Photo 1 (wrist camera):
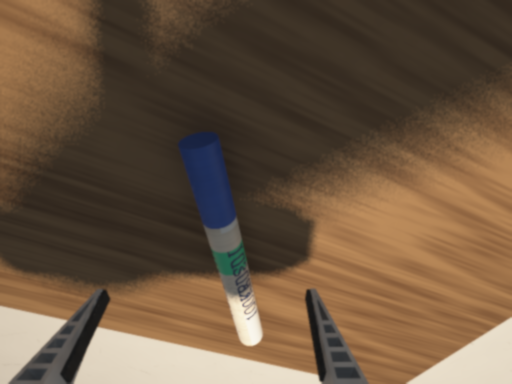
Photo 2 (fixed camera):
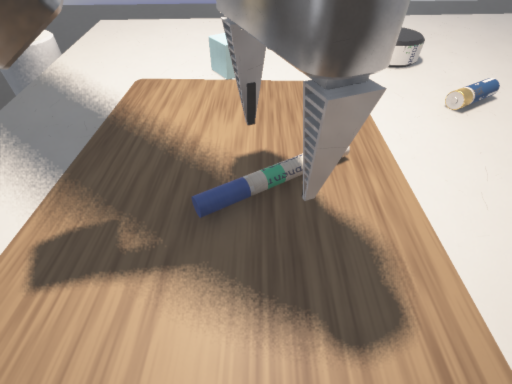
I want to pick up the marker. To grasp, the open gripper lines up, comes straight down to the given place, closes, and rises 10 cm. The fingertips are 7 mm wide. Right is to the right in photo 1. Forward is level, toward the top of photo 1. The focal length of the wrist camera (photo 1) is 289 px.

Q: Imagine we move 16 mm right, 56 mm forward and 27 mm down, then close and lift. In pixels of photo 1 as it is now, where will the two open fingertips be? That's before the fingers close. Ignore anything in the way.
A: (138, 148) and (348, 149)

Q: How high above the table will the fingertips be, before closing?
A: 7 mm

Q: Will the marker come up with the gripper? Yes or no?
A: Yes

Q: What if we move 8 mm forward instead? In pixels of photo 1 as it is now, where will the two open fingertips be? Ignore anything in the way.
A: (103, 282) and (307, 282)

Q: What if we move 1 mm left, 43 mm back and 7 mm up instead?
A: (124, 360) and (296, 359)

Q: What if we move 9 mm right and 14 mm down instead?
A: (139, 268) and (319, 267)

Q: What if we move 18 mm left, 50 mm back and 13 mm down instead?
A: (111, 330) and (262, 329)

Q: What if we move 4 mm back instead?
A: (111, 300) and (304, 299)
